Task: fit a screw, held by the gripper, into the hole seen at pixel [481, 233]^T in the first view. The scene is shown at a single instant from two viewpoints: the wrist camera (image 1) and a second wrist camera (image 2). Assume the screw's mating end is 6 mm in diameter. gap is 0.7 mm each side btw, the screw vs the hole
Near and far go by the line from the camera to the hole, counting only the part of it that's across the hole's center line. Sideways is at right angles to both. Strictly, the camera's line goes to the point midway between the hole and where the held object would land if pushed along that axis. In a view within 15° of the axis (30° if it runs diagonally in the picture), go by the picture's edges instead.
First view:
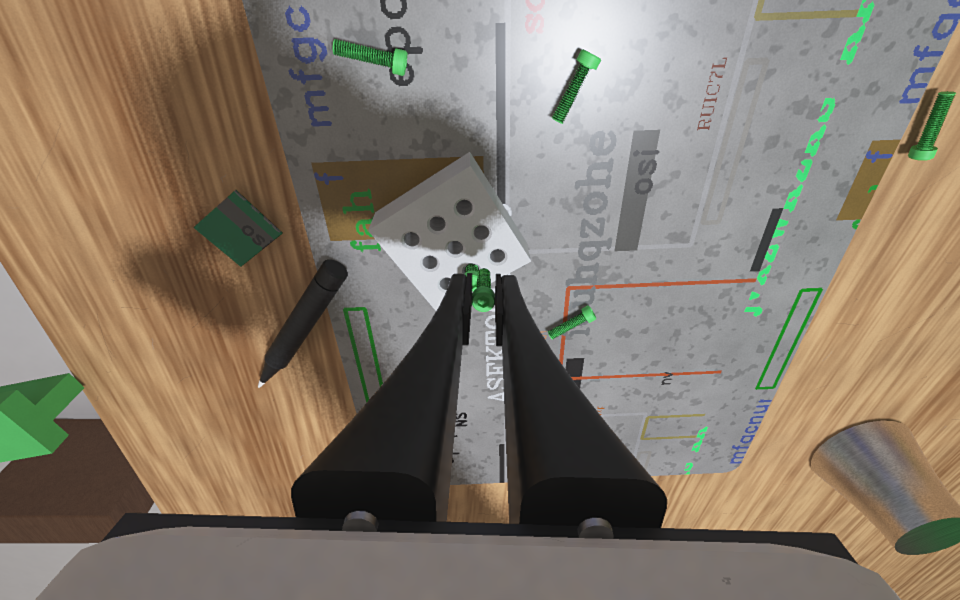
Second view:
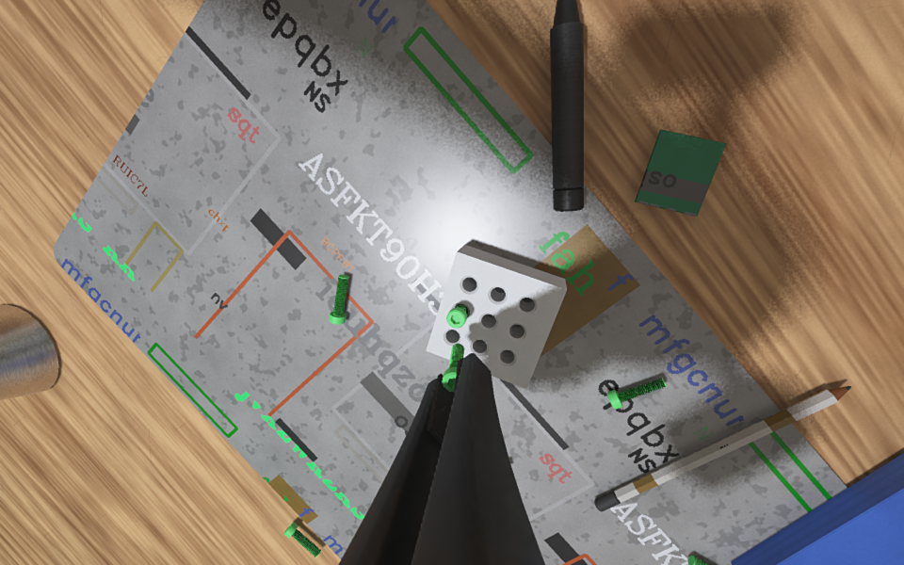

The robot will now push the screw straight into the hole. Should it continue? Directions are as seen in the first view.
Not yet. Tilt the screw's back end 2° to the right and 9° further from the camera, pivoting on its tip. Move the screw 10.1 mm nearer to the camera. Then guide it straight in.
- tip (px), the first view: (484, 273)
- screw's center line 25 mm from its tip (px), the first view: (483, 298)
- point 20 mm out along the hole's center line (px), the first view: (483, 254)
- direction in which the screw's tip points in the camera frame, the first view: [0.02, -0.43, 0.90]
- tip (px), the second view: (458, 348)
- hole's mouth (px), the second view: (479, 347)
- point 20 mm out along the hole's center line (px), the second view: (472, 364)
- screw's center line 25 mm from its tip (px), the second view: (454, 378)
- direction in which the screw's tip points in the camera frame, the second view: [0.08, -0.34, 0.94]
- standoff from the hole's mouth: 19.7 mm
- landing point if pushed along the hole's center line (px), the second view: (465, 332)
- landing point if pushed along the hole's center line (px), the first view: (482, 252)
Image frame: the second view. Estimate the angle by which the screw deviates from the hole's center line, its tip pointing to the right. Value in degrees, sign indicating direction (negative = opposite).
-9
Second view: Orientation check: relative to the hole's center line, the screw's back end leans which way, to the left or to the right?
right
